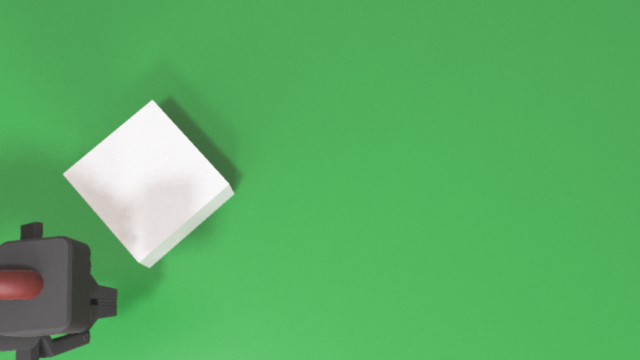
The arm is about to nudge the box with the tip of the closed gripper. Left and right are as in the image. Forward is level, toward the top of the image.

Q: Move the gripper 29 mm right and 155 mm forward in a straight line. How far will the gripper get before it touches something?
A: All the way
